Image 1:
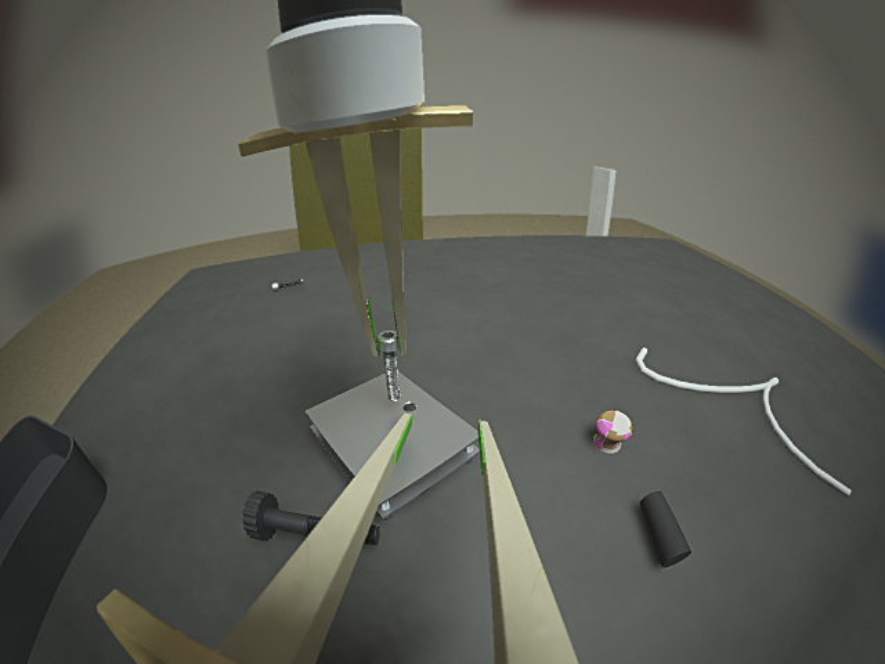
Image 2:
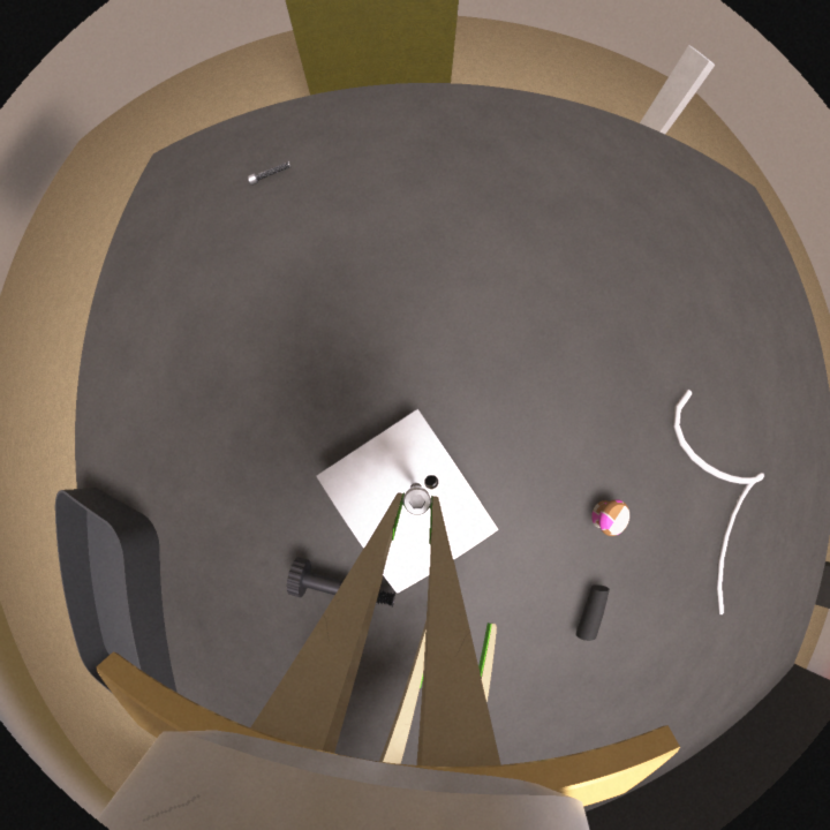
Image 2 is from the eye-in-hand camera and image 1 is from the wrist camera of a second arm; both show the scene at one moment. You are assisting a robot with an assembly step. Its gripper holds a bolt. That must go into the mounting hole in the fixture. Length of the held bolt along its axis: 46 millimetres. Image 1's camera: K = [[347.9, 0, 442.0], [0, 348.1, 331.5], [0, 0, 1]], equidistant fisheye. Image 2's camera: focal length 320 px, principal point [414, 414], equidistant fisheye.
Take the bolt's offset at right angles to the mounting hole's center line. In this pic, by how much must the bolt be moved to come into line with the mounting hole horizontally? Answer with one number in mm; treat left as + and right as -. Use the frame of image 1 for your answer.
-9.3 mm
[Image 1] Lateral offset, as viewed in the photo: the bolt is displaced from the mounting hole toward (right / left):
Left
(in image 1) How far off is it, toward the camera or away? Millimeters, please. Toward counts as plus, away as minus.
+2.8 mm
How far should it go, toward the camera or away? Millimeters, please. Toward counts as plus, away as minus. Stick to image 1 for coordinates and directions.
-2.8 mm
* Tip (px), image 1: [394, 397]
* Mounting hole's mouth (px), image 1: [409, 406]
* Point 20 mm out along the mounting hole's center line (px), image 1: [407, 383]
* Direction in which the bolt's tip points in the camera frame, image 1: [0.00, 0.86, 0.50]
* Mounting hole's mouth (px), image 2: [431, 482]
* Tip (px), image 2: [416, 489]
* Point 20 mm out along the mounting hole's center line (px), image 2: [433, 485]
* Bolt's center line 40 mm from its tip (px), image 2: [417, 499]
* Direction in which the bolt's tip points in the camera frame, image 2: [0.00, 0.11, 0.99]
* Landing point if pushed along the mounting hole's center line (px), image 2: [416, 486]
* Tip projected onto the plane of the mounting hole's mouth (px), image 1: [395, 410]
